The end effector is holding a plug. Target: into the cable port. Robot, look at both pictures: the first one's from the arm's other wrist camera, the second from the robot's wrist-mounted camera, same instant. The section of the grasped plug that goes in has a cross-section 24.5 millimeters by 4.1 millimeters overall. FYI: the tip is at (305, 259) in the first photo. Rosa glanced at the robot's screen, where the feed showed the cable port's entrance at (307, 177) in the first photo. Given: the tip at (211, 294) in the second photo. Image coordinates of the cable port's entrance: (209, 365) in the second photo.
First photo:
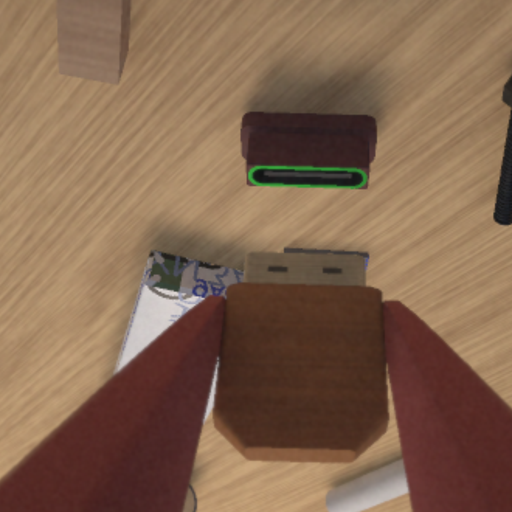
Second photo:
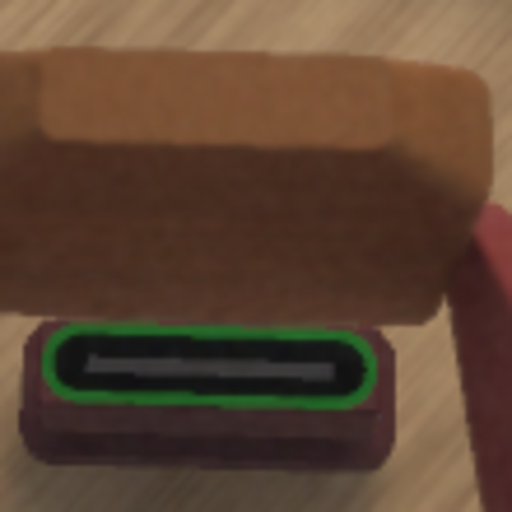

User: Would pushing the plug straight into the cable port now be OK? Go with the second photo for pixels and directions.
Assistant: Yes. It's lined up and straight, so push it straight in.
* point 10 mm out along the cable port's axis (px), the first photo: (306, 209)
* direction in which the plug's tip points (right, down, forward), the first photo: [0.02, -0.76, 0.65]
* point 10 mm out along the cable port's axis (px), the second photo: (210, 337)
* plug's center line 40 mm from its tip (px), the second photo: (216, 113)
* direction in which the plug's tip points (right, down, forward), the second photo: [-0.02, 0.34, 0.94]
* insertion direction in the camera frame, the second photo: [-0.02, 0.34, 0.94]
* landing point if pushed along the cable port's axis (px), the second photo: (209, 367)
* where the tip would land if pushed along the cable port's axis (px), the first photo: (307, 177)
